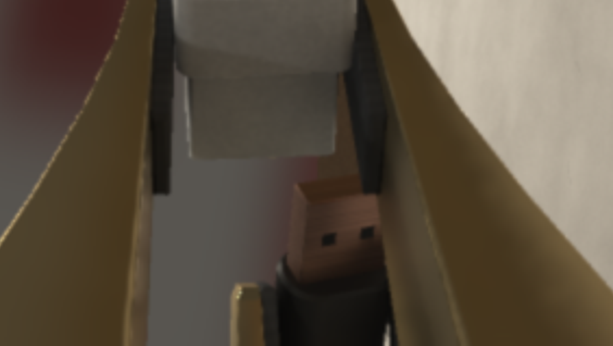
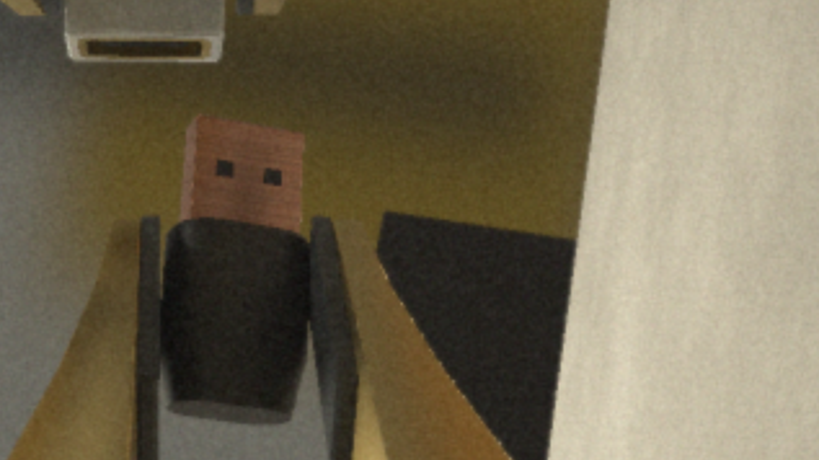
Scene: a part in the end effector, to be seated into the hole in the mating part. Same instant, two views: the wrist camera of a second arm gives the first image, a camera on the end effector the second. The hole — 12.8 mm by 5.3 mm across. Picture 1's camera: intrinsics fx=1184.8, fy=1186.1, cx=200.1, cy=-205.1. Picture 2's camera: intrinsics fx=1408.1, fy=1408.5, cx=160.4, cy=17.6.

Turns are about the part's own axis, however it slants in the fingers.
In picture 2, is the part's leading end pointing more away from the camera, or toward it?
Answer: Away
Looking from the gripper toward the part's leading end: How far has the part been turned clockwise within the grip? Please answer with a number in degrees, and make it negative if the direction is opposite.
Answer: 16
